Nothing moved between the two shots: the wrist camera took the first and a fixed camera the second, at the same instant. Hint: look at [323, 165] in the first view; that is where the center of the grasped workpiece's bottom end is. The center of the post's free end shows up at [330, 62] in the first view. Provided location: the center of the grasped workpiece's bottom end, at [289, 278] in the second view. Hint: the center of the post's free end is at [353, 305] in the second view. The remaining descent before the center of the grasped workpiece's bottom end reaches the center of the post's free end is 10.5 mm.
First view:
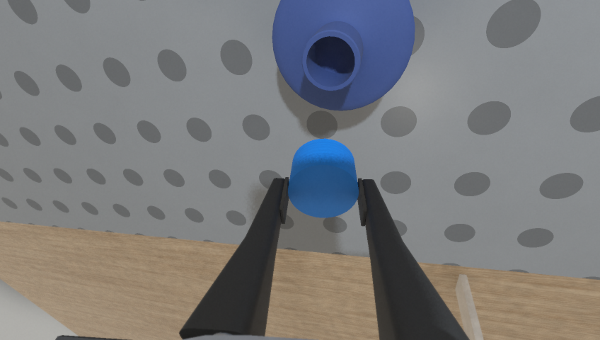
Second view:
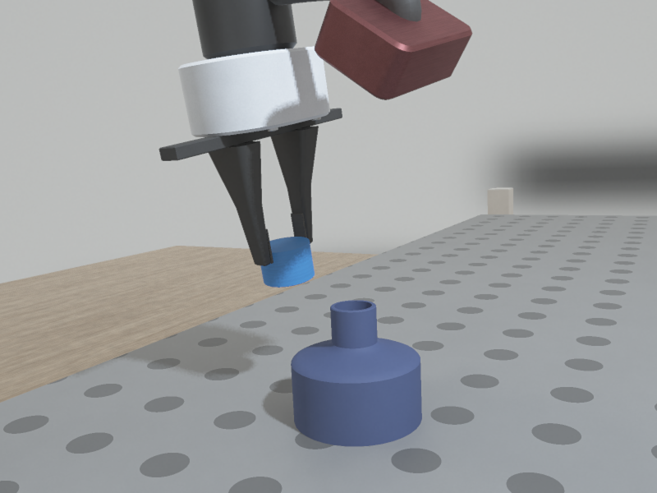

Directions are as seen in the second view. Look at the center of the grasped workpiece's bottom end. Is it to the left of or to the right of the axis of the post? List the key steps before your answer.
Leading end at [289, 278], post at [353, 305]
Gap along the axis ≈ 10.5 mm
Pushed straight on, it lands at [290, 296]
Its miss has a component of 62.2 px to the left
Scale that way ≈ 1.88 px/mm
Offset = 62.2 / 1.88 = 33.1 mm
Final answer: left

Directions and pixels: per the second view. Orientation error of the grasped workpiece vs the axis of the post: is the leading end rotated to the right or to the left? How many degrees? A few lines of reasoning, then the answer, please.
Leading end at [289, 278]
10 mm back along its center line: [286, 260]
If it were straight, that would be at [288, 260]
The difference has a component of 1.8 px to the left
At about 1.83 px/mm, that's 1.8 / 1.83 = 1.0 mm
Its tail end leans asin(1.0 / 10) = 6° that way, so its leading end points to the right
Final answer: right, 6°

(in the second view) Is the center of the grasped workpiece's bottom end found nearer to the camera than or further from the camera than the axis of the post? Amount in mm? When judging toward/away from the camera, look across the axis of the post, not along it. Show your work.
The second view: leading end at [289, 278], post at [353, 305]
The first view: leading end at [323, 165], post at [330, 62]
Let g be the gap along the axis, d the offset away from the second view's camera, and s the offset to the right in the second view
s ≈ -33.0 mm
In the second view it looks 16.3 mm out along the axis: 0.97 g + 0.25 d + 0.01 s = 16.3
In the first view it looks 39.6 mm out along the axis: 0.3 g + 0.86 d - 0.4 s = 39.6
Solving: g = 10.1 mm, d = 27.2 mm
Final answer: further, 27.2 mm

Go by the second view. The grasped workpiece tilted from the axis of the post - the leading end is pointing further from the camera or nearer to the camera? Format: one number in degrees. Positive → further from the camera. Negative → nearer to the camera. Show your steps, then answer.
If it were straight, the grasped workpiece would be seen about 79° from end-on
It's seen about 71° from end-on
Its tail end leans 79 - 71 = 8° nearer to the camera, so its leading end points further from the camera
Final answer: 8
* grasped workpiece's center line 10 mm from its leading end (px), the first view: [323, 178]
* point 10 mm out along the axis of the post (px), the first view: [326, 70]
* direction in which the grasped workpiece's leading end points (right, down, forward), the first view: [0.07, -0.60, 0.80]
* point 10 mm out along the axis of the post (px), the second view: [352, 286]
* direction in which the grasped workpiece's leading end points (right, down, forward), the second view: [0.14, 0.95, 0.28]
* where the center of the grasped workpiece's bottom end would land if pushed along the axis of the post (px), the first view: [326, 152]
